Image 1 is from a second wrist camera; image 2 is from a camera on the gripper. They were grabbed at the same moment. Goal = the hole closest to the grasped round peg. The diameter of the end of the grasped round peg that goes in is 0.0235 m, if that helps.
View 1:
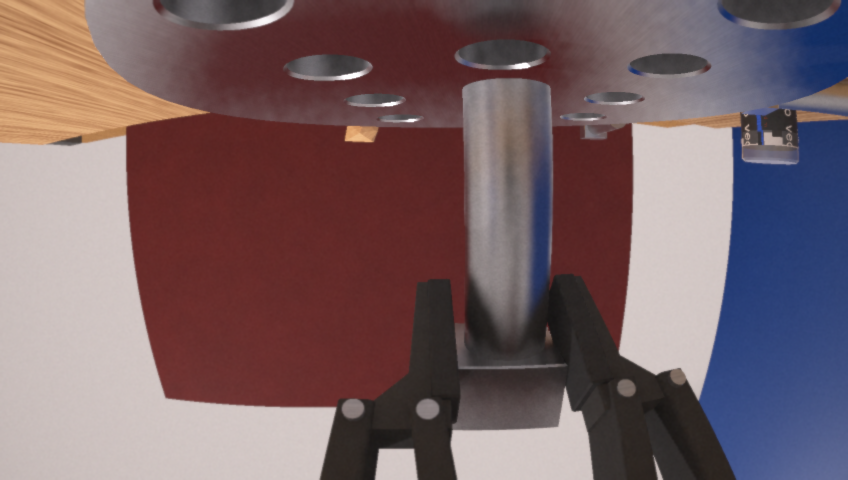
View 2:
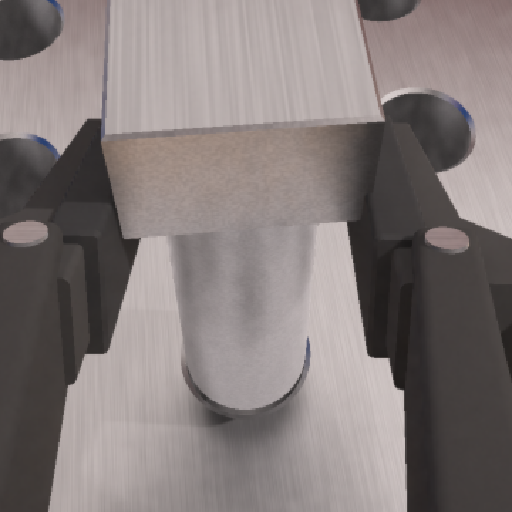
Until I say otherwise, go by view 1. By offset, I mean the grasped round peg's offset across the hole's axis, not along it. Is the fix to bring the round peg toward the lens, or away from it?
Away from the lens, 3.8 mm.
